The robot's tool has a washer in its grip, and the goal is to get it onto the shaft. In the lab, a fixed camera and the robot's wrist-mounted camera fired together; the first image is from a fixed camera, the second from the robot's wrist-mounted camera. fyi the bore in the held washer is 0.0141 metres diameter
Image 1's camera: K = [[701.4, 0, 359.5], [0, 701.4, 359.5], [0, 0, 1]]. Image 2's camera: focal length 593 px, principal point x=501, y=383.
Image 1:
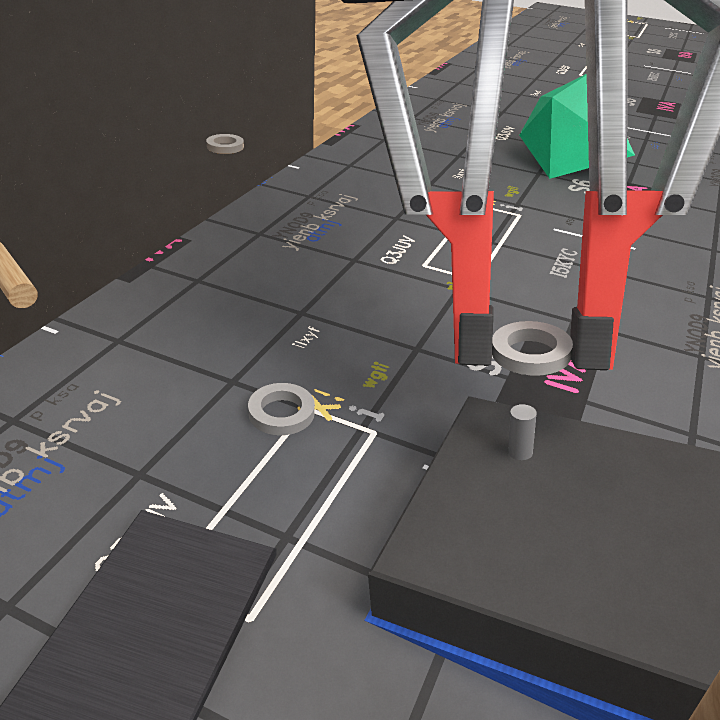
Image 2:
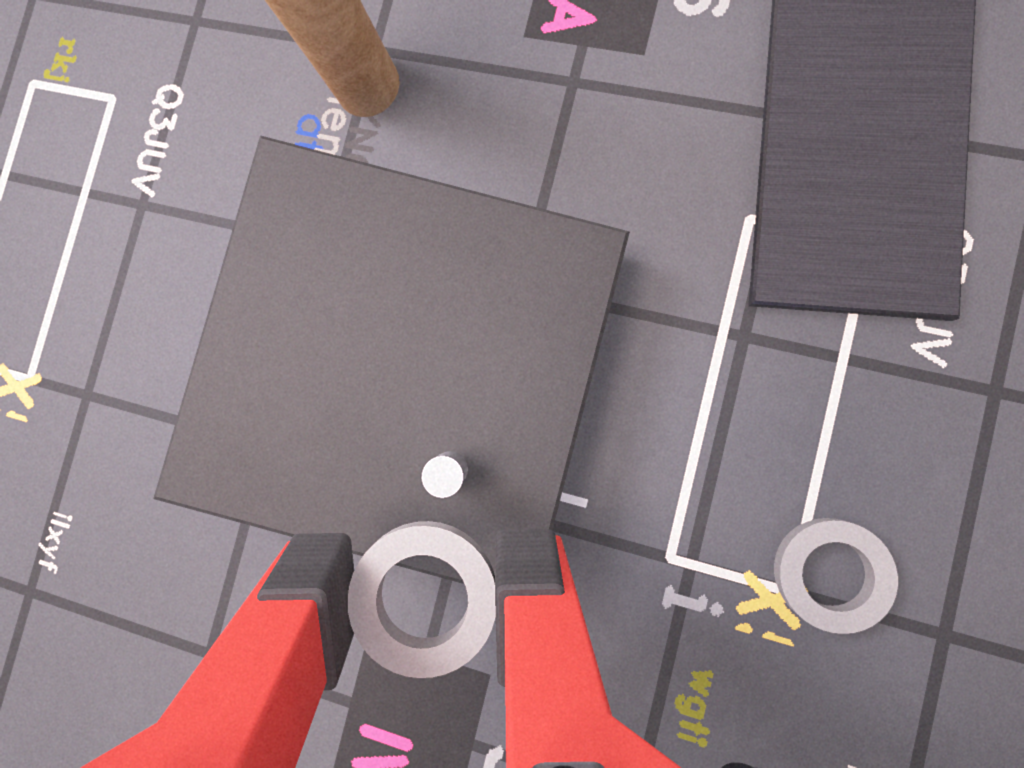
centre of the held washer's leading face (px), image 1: x=530, y=353
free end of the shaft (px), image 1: x=523, y=412
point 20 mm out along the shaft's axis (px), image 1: x=528, y=352
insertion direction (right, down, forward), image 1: [0.07, 0.83, 0.56]
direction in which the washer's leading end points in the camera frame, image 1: [0.06, 0.83, 0.55]
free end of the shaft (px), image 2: x=442, y=476
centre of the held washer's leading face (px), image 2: x=426, y=592
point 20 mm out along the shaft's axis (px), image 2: x=427, y=491
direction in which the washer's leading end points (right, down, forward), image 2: [0.01, 0.05, 1.00]
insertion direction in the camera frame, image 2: [0.01, 0.05, 1.00]
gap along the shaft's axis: 0.81 cm
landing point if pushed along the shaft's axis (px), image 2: x=432, y=578
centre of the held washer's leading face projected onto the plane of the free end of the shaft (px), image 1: x=529, y=376
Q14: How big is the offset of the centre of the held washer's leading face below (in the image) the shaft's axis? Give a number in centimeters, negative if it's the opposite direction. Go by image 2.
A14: 1.76
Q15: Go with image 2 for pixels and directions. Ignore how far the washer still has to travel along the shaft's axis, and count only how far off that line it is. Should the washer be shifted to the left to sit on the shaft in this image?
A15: No
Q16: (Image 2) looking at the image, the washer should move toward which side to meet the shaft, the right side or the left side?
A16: the right side
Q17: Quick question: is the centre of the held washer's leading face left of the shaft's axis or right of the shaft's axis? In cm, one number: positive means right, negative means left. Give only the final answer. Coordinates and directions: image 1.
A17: 0.07
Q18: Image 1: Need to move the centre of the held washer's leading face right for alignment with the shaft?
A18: no
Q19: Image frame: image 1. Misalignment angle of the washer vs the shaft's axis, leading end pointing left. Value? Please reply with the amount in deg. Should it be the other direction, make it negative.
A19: 0
